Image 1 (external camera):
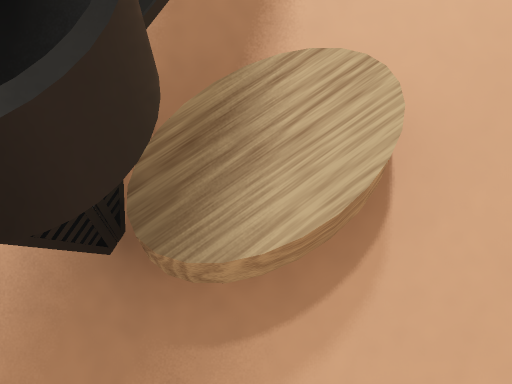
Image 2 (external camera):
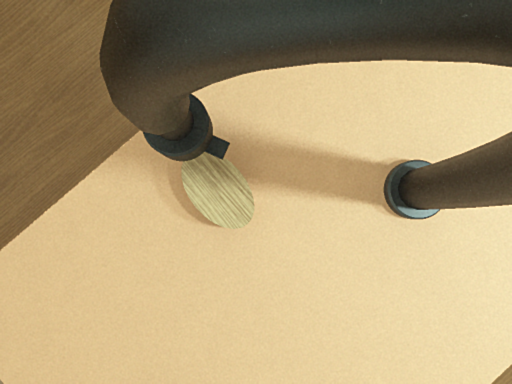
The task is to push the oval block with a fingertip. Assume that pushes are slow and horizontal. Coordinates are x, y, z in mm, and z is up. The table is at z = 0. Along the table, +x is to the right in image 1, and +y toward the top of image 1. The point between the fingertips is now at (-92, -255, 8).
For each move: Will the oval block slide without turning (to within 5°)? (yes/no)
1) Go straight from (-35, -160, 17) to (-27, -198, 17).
yes
